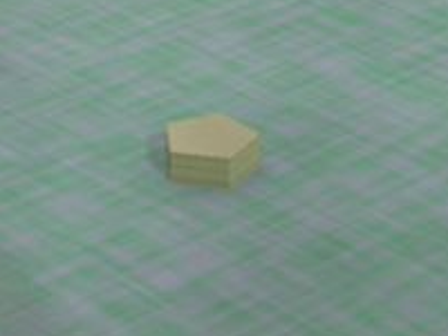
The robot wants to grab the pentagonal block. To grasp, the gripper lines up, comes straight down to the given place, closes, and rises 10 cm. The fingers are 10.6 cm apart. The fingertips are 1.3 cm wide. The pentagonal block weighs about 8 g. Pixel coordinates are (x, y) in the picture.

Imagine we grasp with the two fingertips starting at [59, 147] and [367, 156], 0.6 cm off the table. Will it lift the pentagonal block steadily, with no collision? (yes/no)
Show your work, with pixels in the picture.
Way in: clear.
The fingers overlap it by 0.6 cm from their tips.
Width at the pads: 3.2 cm
Once gripped, the pads press on it head-on.
Weight: about 8 g
Center of mass: [209, 151], 0.1 cm horizontally from the middle of where it's gripped
The pads can hold that.
Answer: yes
